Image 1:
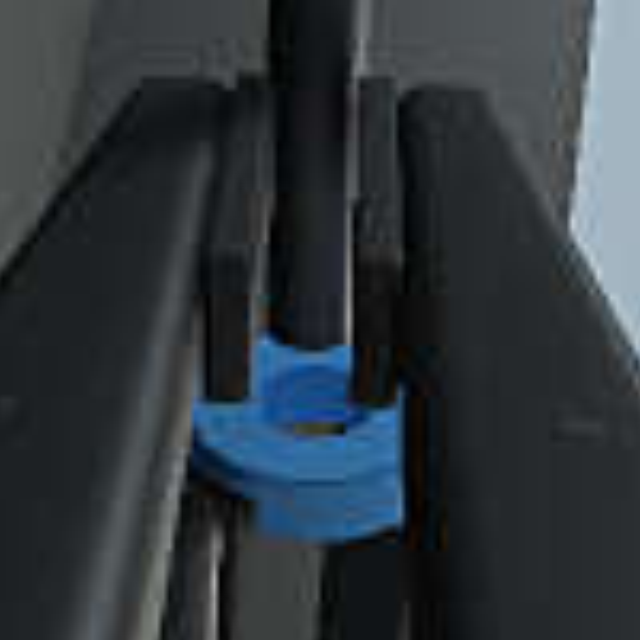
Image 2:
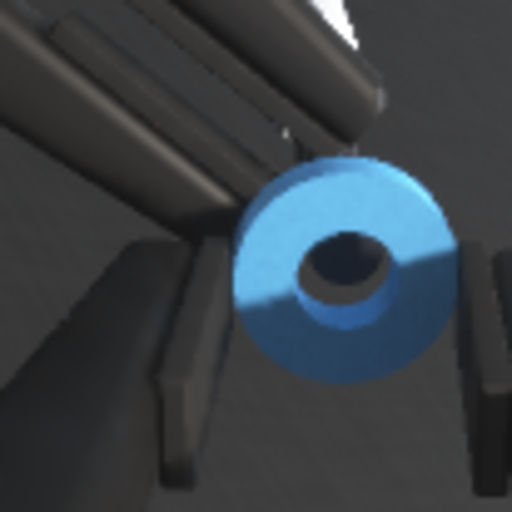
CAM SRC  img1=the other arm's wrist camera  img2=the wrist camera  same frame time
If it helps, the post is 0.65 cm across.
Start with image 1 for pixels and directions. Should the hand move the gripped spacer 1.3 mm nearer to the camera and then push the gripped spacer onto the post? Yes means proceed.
No. That move goes the wrong way. Move the gripped spacer 1.3 mm further from the camera. Then guide it straight on.
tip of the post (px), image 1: [311, 325]
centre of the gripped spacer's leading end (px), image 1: [315, 401]
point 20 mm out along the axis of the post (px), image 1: [307, 548]
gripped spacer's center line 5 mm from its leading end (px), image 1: [316, 456]
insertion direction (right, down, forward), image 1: [0.04, -0.92, -0.39]
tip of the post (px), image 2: [346, 251]
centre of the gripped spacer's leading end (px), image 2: [341, 259]
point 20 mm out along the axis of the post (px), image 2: [363, 338]
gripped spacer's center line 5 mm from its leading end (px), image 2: [347, 280]
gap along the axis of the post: 5.5 mm
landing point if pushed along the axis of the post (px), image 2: [337, 238]
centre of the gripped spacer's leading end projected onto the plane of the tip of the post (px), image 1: [316, 336]
